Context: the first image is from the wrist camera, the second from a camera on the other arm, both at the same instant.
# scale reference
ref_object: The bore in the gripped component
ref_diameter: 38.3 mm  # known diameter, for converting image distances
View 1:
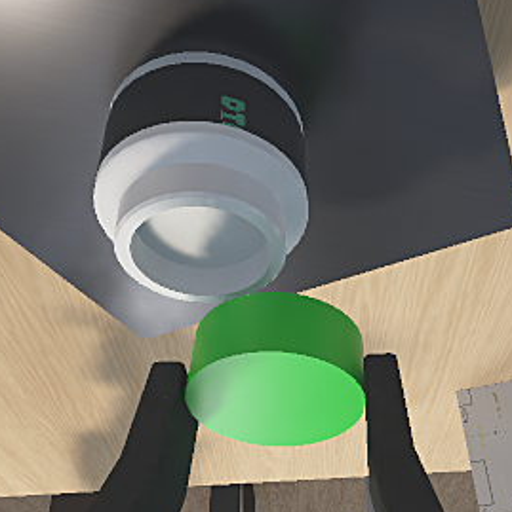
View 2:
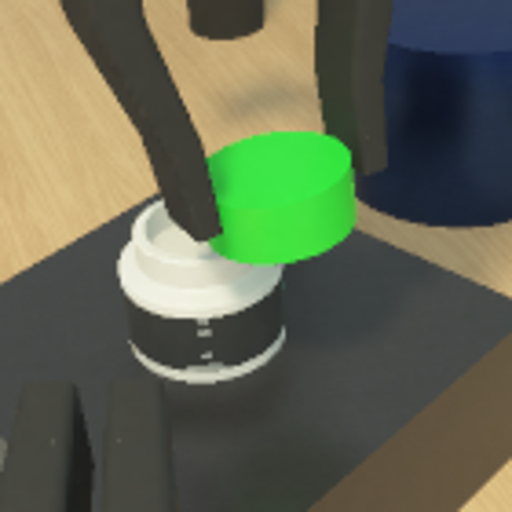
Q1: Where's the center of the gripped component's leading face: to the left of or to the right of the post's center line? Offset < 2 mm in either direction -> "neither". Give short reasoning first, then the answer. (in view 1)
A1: Leading end at (280, 346), post at (202, 255)
Gap along the axis ≈ 9.8 mm
Pushed straight on, it lands at (279, 313)
Its miss has a component of 77.2 px to the right
Scale that way ≈ 4.27 px/mm
Offset = 77.2 / 4.27 = 18.1 mm
Final answer: right

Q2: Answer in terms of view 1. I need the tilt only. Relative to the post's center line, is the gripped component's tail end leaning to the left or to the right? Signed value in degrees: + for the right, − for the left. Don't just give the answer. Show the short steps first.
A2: Leading end at (280, 346)
10 mm back along its center line: (277, 380)
If it were straight, that would be at (281, 382)
The difference has a component of 3.5 px to the left
At about 4.25 px/mm, that's 3.5 / 4.25 = 0.8 mm
Its tail end leans asin(0.8 / 10) = 5° that way, so its leading end points to the right
Final answer: -5

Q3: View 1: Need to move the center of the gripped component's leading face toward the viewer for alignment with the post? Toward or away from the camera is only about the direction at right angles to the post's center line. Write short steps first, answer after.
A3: View 1: leading end at (280, 346), post at (202, 255)
View 2: leading end at (280, 222), post at (196, 224)
Let g be the gap along the axis, d the offset away from view 1's camera, and s the offset to the right in view 1
s ≈ 18.1 mm
In view 1 it looks 20.8 mm out along the axis: 0.77 g + 0.64 d - 0.05 s = 20.8
In view 2 it looks -1.9 mm out along the axis: 0.83 g - 0.54 d + 0.11 s = -1.9
Solving: g = 9.7 mm, d = 22.2 mm
Final answer: yes

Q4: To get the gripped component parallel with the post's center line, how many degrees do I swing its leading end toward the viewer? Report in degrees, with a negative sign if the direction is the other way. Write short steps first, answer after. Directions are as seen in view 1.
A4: If it were straight, the gripped component would be seen about 58° from end-on
It's seen about 53° from end-on
Its tail end leans 58 - 53 = 5° toward the viewer, so its leading end points away from the viewer
Final answer: 5
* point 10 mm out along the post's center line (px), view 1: (200, 291)
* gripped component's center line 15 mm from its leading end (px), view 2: (272, 173)
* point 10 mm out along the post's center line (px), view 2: (193, 194)
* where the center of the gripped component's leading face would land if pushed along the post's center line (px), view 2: (282, 252)
